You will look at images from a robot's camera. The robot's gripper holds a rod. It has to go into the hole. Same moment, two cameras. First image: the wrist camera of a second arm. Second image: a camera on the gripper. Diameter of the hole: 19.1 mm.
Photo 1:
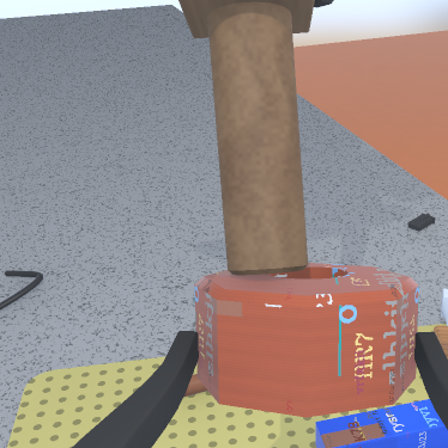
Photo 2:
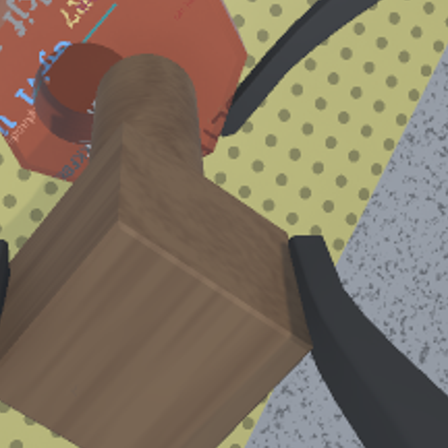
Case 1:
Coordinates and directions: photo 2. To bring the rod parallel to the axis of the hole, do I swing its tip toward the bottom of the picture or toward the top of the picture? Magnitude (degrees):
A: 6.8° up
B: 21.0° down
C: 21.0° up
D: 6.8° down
D
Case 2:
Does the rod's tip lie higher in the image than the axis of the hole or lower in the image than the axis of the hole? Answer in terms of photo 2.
lower
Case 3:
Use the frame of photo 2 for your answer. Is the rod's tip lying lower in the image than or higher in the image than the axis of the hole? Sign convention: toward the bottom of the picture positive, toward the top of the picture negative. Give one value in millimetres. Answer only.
+1
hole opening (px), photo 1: (307, 272)
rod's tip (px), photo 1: (268, 272)
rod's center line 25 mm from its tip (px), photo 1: (260, 158)
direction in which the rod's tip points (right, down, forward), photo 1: [0.07, 0.99, 0.10]
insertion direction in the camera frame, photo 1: [-0.01, 0.98, 0.19]
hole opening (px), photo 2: (85, 94)
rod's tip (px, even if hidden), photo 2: (146, 99)
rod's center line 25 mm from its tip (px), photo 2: (145, 156)
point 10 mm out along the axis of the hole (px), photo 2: (82, 109)
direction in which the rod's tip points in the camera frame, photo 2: [-0.01, -0.43, 0.90]
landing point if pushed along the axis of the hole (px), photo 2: (146, 97)
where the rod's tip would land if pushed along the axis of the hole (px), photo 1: (268, 276)
